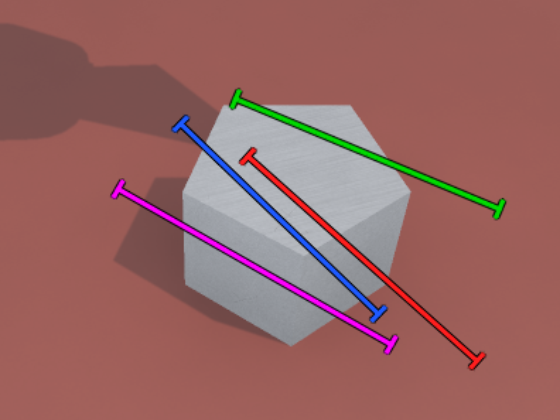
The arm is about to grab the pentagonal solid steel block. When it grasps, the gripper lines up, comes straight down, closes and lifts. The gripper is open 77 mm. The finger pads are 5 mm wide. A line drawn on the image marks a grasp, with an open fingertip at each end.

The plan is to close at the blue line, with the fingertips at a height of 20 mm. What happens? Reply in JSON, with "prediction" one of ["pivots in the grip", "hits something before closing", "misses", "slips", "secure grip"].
{"prediction": "secure grip"}
